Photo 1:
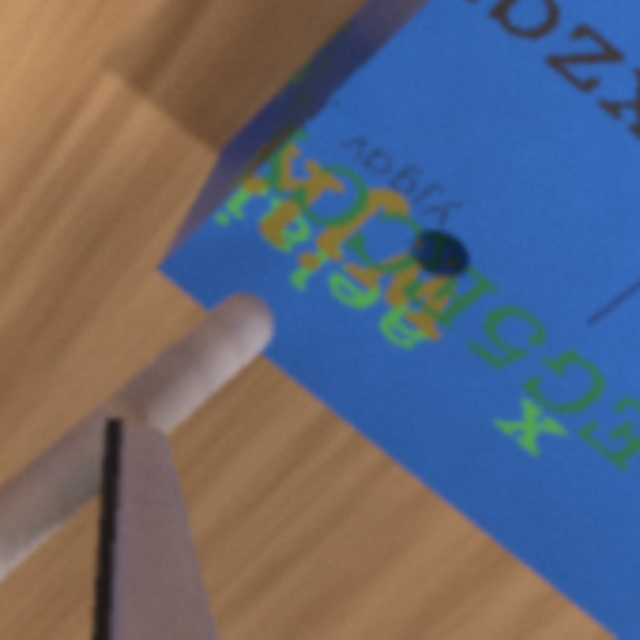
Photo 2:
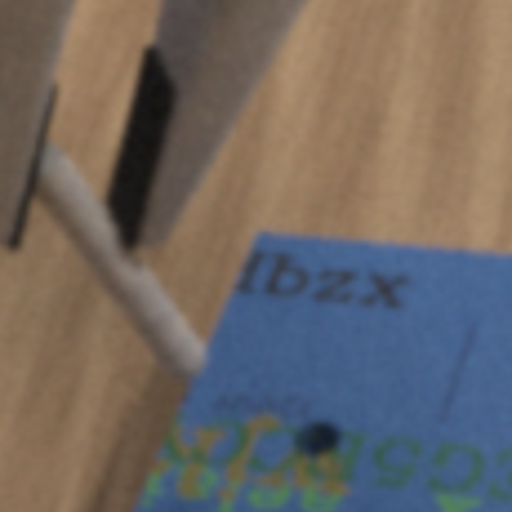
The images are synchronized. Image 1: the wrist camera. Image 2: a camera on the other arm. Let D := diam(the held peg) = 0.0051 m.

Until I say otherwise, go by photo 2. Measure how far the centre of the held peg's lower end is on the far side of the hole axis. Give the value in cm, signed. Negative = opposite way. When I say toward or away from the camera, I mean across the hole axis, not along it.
-0.09
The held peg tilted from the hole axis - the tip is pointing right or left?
Right
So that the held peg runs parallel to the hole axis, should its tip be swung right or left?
Left
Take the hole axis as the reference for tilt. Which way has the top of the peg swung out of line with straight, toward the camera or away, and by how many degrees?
Toward the camera, 2°
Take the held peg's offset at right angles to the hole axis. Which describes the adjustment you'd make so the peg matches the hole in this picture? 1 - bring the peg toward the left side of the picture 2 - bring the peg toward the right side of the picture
2
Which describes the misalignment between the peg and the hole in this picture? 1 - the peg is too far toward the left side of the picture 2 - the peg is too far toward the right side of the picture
1
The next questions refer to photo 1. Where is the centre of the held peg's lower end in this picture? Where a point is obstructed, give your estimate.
(262, 308)
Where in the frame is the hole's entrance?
(438, 255)
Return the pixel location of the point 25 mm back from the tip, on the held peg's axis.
(50, 488)
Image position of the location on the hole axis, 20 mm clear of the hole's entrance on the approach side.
(381, 422)
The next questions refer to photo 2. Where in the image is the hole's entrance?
(316, 437)
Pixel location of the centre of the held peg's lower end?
(193, 372)
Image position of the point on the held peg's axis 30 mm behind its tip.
(61, 190)
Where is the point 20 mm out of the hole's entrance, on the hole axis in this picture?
(297, 300)
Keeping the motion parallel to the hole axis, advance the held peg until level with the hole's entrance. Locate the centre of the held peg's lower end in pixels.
(207, 461)
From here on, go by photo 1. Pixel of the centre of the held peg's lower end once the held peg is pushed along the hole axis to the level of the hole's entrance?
(307, 209)
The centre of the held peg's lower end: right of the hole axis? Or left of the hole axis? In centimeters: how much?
Left, 1.23 cm
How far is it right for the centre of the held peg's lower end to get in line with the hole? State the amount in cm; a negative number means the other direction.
1.23
